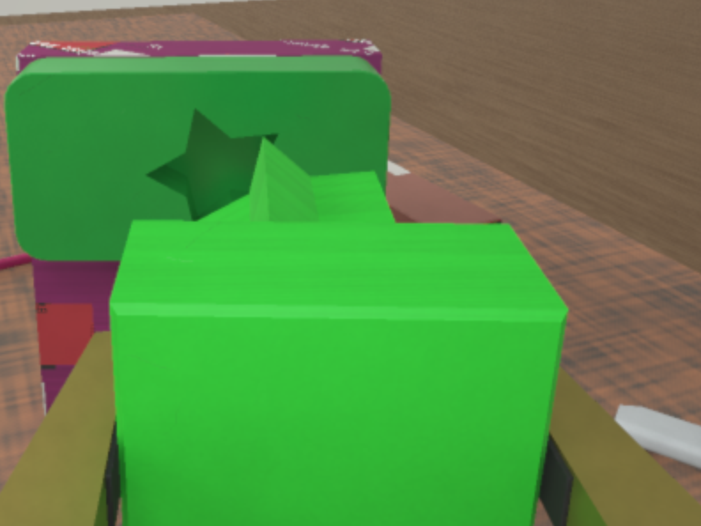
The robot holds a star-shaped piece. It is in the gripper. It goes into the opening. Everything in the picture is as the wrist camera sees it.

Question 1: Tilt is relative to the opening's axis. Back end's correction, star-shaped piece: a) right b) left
a

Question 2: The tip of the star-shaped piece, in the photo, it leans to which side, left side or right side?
right

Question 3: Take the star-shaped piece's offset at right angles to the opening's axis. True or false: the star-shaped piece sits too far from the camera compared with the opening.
False

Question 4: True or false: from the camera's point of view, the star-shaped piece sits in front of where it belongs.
True

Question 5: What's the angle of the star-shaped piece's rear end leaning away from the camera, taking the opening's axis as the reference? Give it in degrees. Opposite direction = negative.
2

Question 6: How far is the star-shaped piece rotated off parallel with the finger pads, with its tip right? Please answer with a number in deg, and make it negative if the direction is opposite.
2
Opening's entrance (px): (218, 174)
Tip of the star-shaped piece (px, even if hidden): (291, 220)
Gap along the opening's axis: 53.3 mm
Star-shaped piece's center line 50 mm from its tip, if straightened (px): (320, 358)
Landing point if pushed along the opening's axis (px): (274, 139)
